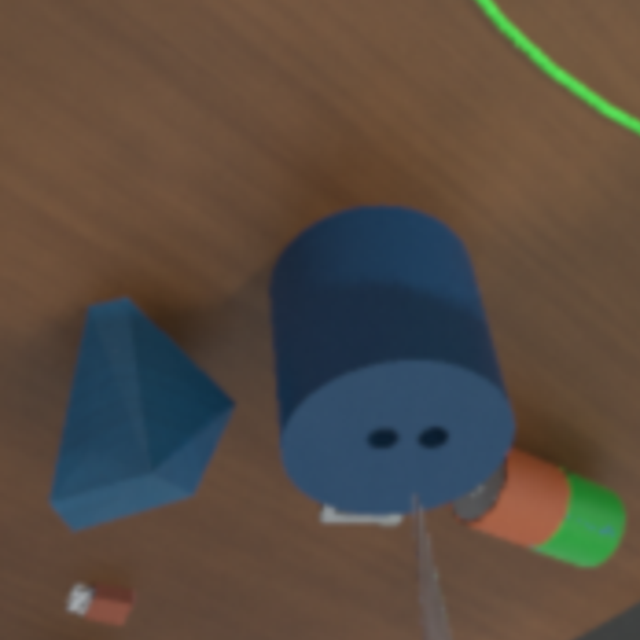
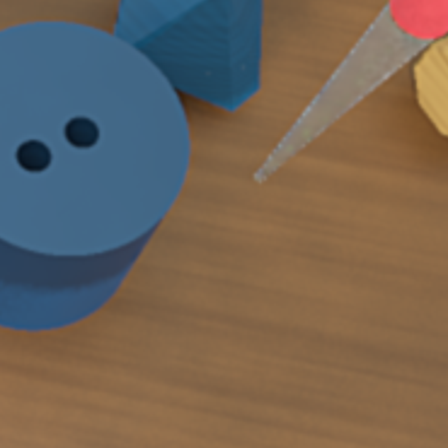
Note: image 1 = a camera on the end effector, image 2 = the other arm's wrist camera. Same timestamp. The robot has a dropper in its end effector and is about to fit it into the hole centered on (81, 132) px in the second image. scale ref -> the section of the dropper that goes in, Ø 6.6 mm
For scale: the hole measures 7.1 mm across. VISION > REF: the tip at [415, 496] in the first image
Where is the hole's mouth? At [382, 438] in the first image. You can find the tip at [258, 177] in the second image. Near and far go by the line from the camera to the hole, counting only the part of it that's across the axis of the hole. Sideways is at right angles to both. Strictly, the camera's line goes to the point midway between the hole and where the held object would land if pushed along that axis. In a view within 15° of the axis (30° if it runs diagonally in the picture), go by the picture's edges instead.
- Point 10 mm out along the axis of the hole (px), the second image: [90, 110]
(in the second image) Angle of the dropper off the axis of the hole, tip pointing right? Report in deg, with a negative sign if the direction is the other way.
-3
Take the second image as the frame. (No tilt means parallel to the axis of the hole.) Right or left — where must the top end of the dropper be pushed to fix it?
It must be pushed to the left.
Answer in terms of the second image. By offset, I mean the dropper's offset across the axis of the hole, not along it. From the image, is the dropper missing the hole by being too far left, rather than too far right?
No
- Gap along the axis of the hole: 42.5 mm
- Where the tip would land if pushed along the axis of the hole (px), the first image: [385, 326]
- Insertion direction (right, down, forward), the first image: [-0.14, -0.70, 0.70]
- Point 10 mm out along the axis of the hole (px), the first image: [388, 474]
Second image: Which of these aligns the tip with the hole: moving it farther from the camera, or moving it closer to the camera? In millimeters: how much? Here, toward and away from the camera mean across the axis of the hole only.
14.0 mm farther
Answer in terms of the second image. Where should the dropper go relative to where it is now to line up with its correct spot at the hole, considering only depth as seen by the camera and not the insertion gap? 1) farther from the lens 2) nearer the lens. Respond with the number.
1
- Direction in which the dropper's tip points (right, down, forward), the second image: [-0.11, 0.43, 0.90]
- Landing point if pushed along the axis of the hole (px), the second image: [189, 265]
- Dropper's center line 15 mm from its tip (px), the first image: [425, 566]
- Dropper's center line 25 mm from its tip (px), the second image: [324, 110]
